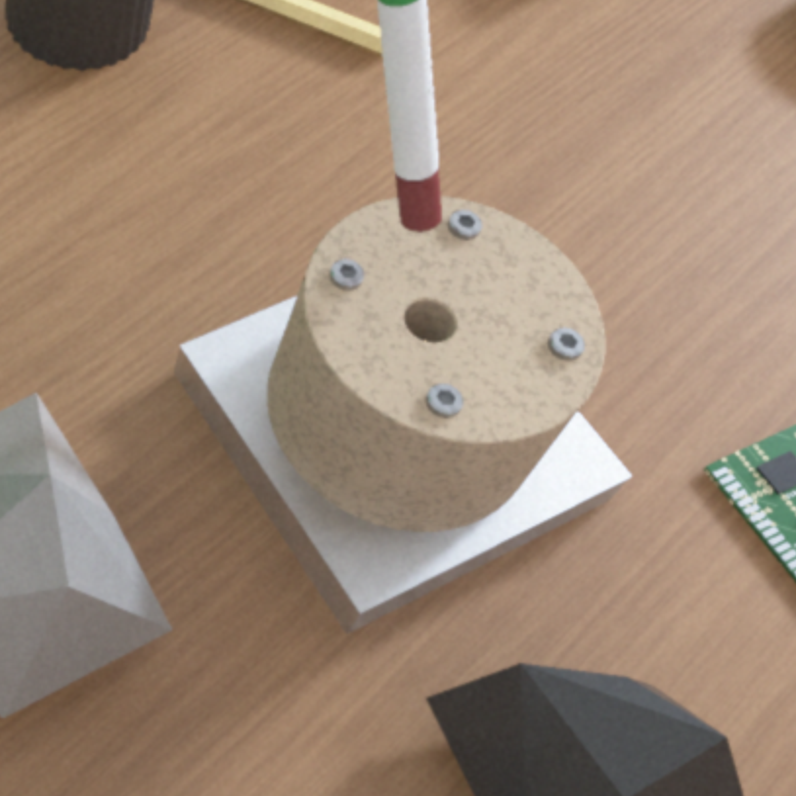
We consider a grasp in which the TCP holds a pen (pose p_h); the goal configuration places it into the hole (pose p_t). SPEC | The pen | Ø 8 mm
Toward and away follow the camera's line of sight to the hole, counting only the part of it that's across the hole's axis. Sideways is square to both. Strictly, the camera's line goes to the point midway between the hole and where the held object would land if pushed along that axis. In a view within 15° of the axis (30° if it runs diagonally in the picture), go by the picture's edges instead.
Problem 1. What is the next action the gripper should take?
Swing the pen's rear end 21° right, pivoting on its lower end. Shift the pen 9.7 mm right and 12.5 mm towards the camera. Then slide it straight in.
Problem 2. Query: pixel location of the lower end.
(421,221)
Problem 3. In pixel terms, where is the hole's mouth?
(430,320)
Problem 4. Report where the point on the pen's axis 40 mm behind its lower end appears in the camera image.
(406,55)
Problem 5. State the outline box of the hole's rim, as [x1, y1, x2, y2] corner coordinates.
[404, 299, 455, 341]
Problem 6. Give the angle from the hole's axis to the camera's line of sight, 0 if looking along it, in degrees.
38°
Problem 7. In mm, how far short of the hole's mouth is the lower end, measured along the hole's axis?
11.1 mm
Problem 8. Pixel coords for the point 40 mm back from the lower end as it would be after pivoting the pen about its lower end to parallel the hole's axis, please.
(487,77)
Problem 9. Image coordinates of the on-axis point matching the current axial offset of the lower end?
(447,287)
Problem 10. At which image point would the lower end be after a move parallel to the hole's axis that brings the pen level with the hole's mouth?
(405,255)
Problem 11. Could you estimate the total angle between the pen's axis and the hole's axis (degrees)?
21°
